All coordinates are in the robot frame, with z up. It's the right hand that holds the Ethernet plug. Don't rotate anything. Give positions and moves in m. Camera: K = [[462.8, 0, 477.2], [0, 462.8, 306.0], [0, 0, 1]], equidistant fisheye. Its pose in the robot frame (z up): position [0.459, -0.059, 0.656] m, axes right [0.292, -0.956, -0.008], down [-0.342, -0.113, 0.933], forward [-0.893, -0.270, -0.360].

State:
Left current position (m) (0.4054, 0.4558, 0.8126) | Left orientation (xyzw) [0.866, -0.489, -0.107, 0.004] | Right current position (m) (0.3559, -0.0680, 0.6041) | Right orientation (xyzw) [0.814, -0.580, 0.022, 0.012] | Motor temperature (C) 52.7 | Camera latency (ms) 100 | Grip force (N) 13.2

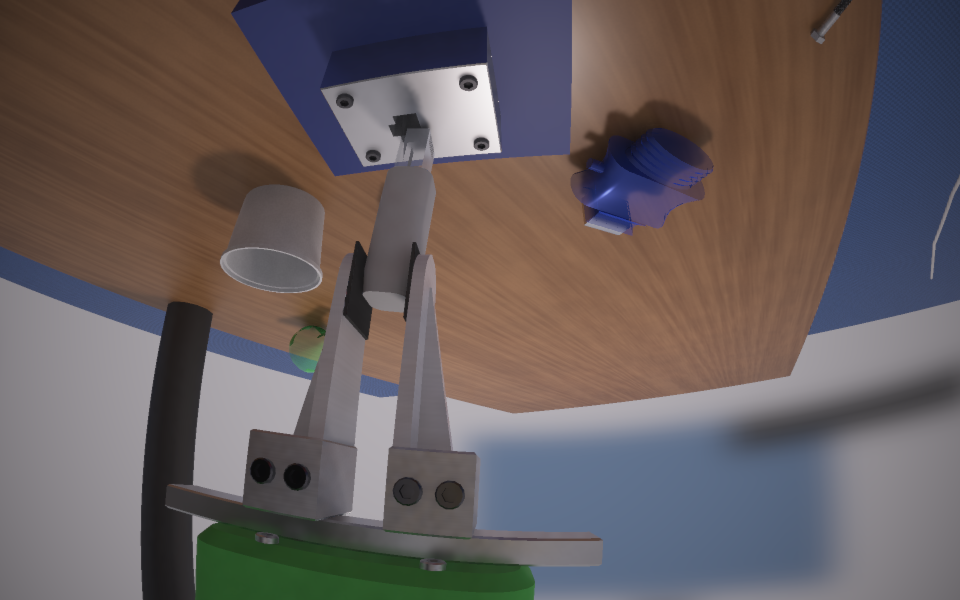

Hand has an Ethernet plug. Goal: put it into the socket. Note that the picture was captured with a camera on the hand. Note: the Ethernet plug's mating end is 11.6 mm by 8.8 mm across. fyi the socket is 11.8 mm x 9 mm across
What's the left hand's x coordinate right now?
0.4054 m

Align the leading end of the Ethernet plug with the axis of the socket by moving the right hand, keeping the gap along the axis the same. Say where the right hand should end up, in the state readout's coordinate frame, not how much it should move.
(0.3596, -0.0636, 0.6041)
